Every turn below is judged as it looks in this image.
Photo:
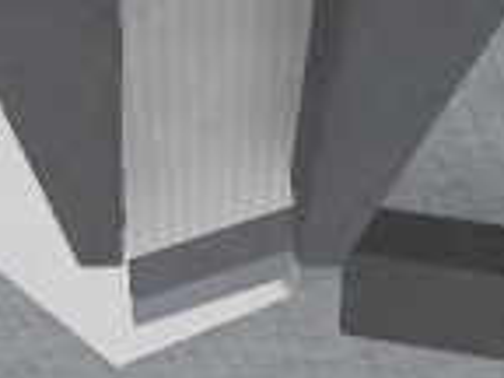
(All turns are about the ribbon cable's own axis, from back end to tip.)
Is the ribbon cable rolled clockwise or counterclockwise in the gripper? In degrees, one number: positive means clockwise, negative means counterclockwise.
-19.0
